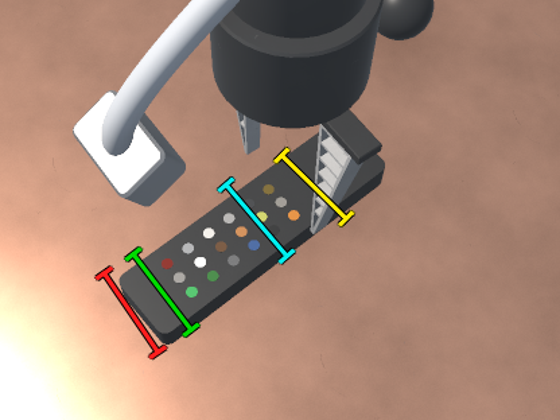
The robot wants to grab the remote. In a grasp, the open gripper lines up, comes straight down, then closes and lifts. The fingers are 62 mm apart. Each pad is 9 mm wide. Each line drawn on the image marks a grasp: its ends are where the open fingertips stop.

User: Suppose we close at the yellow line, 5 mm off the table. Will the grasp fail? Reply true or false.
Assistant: false
